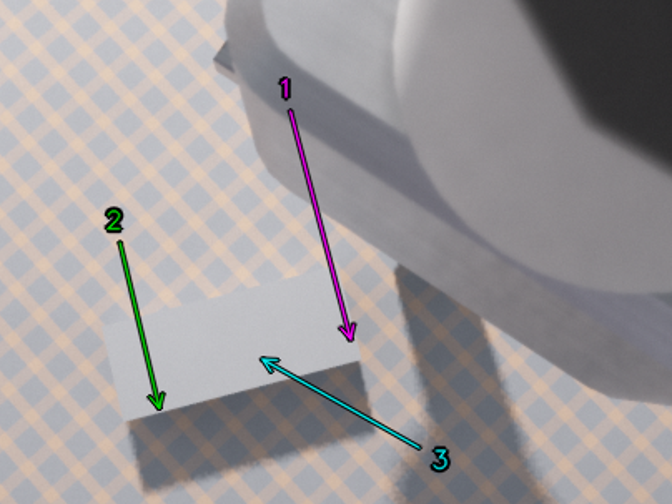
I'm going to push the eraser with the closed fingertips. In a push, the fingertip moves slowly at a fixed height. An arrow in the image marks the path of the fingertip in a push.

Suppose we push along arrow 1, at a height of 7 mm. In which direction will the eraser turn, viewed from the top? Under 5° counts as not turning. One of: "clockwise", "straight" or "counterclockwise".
clockwise
